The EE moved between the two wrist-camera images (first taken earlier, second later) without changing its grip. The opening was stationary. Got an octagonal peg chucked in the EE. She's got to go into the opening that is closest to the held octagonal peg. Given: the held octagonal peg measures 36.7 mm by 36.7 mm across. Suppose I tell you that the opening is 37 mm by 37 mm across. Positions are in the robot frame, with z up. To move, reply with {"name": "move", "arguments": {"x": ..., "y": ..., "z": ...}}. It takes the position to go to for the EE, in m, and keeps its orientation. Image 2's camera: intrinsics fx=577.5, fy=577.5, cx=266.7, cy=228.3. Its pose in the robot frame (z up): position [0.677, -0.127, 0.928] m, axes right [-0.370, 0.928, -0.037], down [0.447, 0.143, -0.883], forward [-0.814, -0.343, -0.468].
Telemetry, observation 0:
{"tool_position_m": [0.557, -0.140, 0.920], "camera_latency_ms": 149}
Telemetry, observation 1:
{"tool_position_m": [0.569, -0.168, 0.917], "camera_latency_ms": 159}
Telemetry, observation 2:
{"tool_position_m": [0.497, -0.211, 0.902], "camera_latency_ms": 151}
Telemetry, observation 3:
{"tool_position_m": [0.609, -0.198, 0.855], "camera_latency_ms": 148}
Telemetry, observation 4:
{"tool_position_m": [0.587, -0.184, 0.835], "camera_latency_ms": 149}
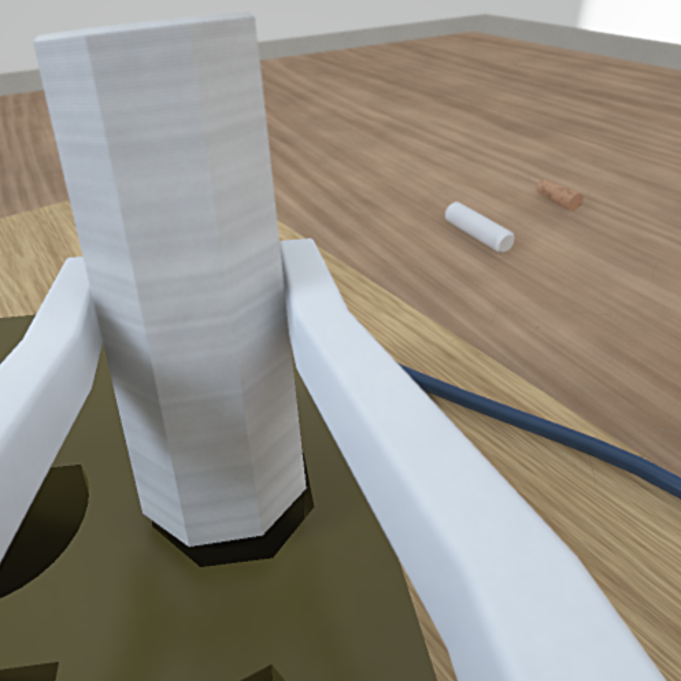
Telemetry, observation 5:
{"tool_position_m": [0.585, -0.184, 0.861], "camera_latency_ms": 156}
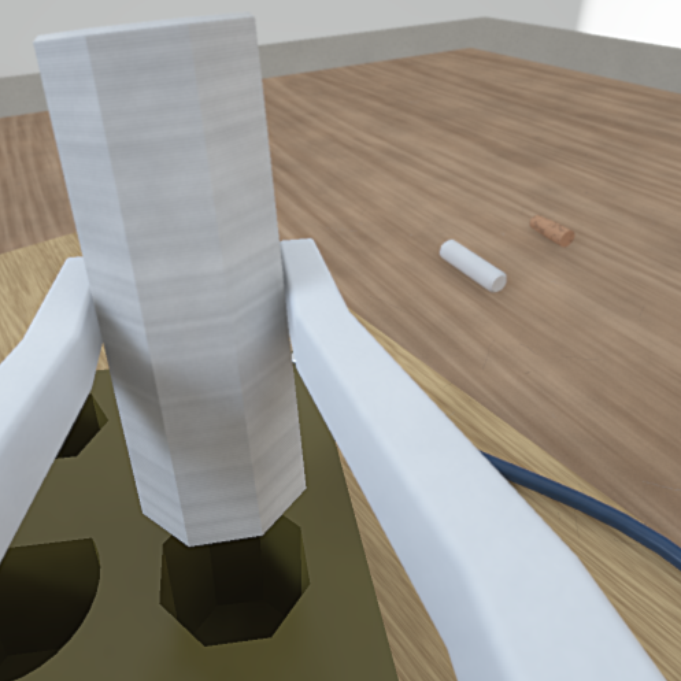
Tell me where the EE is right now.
[0.585, -0.184, 0.861]
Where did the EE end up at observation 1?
[0.569, -0.168, 0.917]
